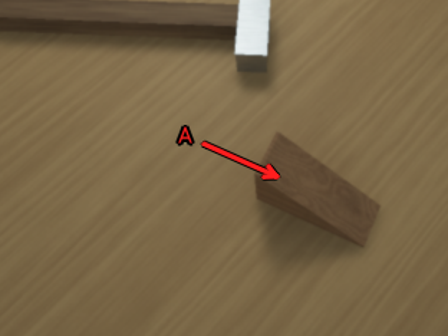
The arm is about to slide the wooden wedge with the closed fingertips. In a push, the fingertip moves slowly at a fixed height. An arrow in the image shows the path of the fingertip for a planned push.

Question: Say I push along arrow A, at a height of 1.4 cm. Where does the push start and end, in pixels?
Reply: From [203, 143] to [276, 176]

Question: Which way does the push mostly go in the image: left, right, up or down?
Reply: right

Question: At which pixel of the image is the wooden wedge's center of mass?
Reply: [304, 188]

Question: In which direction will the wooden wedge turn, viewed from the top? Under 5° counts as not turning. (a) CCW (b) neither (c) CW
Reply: b
